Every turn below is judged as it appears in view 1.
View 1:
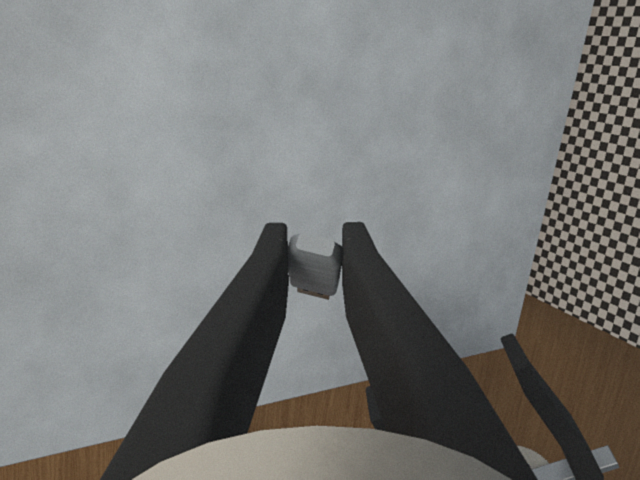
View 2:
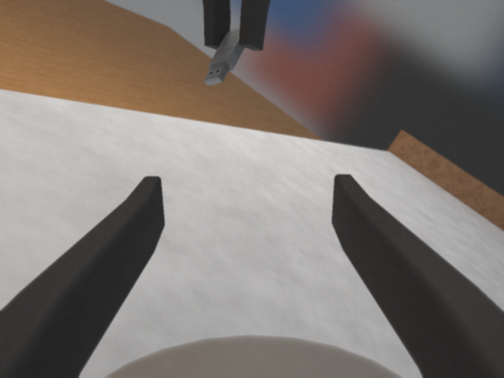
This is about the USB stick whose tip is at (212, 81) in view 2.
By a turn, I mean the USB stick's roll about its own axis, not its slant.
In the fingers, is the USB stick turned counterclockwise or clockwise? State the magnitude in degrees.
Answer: clockwise, 15.1°

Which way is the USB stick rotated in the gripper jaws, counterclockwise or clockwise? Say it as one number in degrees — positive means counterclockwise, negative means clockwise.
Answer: -15.1
